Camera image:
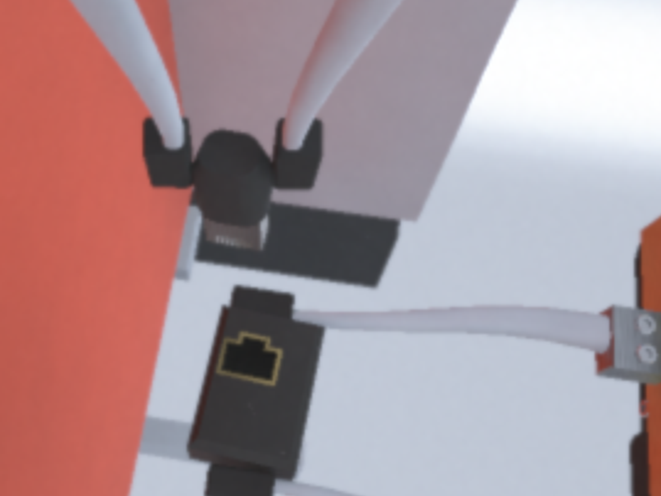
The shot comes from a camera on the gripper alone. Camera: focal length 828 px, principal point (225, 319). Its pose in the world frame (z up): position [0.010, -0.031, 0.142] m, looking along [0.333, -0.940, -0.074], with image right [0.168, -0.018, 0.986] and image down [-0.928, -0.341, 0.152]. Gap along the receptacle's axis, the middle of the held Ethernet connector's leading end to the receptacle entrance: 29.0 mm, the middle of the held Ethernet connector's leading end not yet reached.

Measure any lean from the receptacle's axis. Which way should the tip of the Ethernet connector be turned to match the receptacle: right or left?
Left
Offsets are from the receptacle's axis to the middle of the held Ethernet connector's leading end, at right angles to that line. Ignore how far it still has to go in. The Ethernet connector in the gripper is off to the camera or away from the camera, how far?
Away from the camera, 19.2 mm.
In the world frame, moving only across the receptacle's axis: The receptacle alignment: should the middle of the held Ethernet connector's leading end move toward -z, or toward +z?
+z
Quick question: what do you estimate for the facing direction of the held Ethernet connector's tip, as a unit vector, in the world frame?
[0.03, -1.00, 0.03]
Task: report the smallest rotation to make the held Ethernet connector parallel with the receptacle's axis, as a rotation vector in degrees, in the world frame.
[3, 0, -2]
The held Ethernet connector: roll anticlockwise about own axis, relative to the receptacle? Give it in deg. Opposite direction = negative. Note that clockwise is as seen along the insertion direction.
+0.2
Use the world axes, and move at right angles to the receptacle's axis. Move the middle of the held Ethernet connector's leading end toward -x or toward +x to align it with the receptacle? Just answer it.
-x
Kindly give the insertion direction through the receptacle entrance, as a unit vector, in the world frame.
[0.00, -1.00, -0.01]
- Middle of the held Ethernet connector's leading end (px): (237, 232)
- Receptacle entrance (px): (249, 361)
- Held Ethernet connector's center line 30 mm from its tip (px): (230, 160)
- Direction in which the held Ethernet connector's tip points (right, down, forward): [0.06, 0.32, 0.95]
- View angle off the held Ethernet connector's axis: 24.8 degrees
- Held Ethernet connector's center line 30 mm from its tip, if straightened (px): (239, 156)
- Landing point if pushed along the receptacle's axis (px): (237, 284)
